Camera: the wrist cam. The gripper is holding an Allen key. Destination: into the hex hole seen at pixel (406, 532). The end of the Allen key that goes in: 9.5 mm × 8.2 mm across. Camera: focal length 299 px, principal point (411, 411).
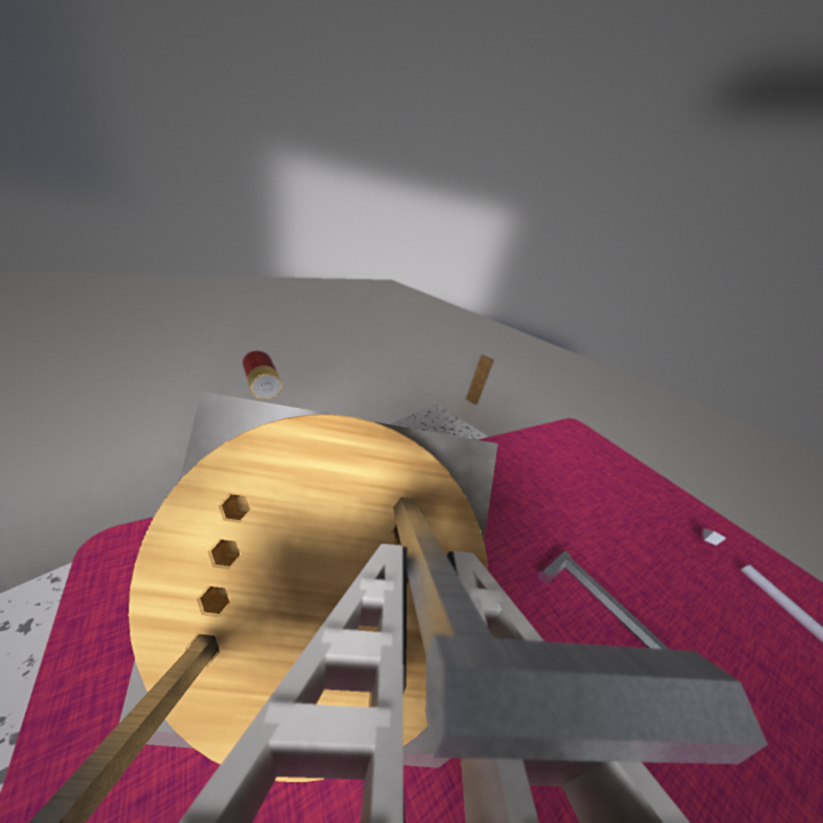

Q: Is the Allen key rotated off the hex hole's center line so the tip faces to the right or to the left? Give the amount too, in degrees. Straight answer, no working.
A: 1 deg left

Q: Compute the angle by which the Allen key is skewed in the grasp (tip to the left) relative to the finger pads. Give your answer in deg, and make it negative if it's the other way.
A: 1

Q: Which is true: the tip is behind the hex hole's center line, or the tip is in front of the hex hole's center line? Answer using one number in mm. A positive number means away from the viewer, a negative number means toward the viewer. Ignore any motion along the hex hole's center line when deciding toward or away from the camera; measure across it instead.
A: -9.3

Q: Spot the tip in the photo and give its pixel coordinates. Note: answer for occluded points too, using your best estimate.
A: (405, 508)

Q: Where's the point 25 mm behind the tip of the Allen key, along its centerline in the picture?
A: (413, 528)

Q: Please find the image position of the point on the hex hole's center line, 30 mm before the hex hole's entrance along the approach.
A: (414, 566)

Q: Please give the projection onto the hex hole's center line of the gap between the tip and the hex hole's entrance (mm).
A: 1.9

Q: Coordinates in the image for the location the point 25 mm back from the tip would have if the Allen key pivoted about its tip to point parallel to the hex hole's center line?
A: (411, 528)

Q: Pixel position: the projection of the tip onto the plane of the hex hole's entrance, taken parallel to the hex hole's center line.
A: (404, 507)
